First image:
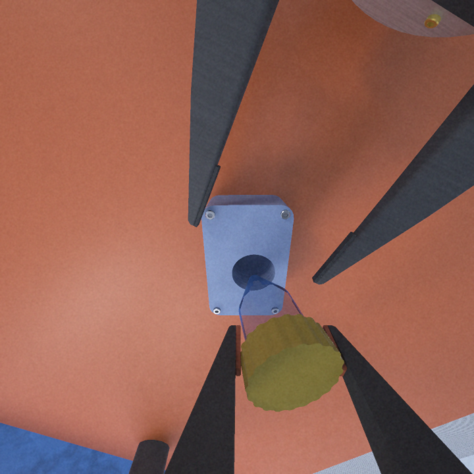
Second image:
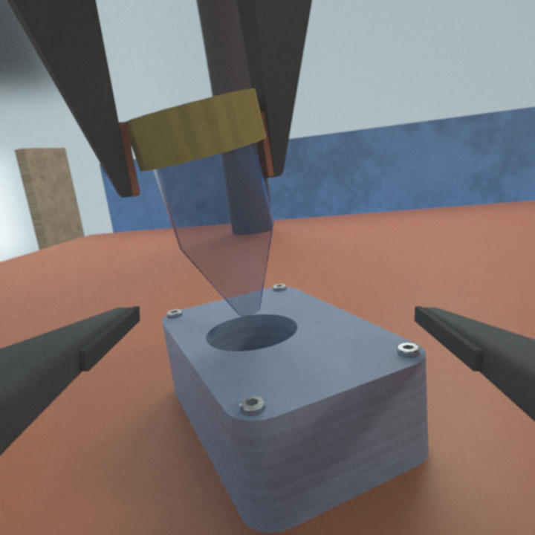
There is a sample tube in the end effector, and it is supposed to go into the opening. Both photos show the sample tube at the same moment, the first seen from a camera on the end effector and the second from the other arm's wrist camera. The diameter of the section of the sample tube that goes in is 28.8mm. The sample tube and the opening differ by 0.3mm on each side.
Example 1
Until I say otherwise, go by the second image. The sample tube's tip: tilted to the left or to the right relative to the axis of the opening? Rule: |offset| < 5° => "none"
right

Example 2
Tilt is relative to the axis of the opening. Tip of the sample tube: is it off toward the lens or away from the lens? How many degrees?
Away from the lens, 5°

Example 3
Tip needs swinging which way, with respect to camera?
Toward the camera.
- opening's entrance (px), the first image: (253, 273)
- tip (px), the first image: (254, 279)
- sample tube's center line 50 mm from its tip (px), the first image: (282, 348)
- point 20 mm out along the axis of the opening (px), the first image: (256, 293)
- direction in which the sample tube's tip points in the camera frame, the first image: [-0.16, -0.38, 0.91]
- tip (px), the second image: (249, 310)
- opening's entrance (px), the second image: (251, 330)
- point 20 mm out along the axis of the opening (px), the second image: (243, 270)
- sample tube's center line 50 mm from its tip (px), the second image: (203, 152)
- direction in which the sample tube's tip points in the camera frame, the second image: [0.24, 0.91, 0.33]
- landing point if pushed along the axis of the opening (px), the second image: (251, 330)
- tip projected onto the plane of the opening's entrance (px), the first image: (253, 273)

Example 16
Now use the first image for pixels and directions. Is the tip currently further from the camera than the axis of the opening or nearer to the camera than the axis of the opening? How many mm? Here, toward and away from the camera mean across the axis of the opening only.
0 mm
